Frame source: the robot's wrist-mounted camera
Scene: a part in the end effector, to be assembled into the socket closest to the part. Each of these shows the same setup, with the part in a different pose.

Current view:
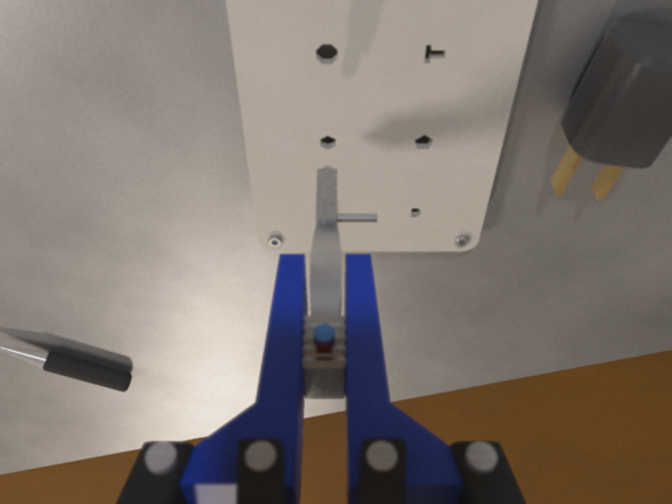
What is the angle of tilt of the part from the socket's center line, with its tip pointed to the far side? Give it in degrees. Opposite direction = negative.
0
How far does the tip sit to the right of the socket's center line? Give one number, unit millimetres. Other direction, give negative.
0.0
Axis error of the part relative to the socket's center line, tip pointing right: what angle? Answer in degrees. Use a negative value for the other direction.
0
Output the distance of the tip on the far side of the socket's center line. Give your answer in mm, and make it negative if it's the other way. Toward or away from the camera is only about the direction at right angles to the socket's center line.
0.0
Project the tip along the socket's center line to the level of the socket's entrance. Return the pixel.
[328, 142]

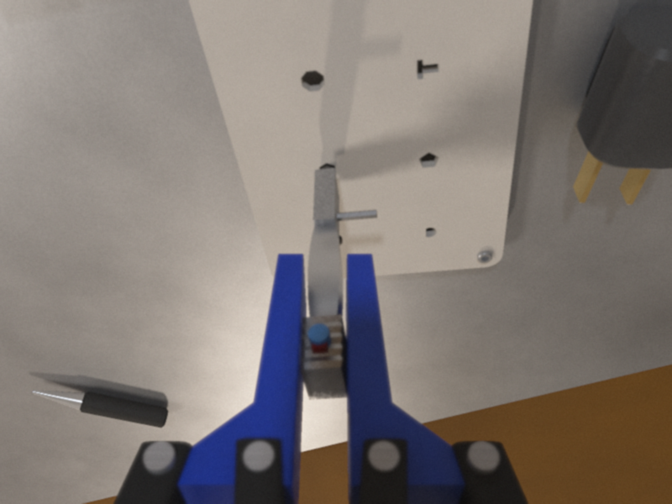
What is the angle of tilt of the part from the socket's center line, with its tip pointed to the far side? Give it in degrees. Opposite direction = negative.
0
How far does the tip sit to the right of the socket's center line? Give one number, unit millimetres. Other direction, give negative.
0.0
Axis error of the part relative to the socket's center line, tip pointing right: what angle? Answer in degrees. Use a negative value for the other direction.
0
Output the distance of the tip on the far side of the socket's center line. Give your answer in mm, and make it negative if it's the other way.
0.0
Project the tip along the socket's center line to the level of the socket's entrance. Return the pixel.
[327, 170]

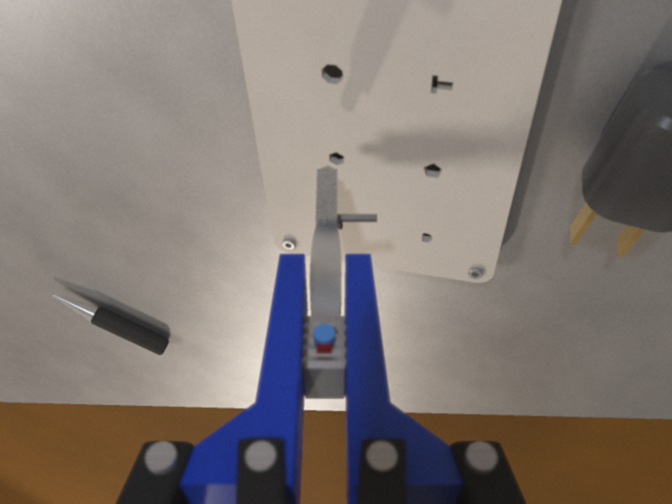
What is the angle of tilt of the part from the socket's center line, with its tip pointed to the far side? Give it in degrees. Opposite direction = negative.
6
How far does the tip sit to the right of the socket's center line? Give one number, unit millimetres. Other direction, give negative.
-1.2
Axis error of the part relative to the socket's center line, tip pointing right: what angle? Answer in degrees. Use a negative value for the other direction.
-12
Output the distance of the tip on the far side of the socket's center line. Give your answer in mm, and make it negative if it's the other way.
-2.7
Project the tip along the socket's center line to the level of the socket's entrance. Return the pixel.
[335, 150]
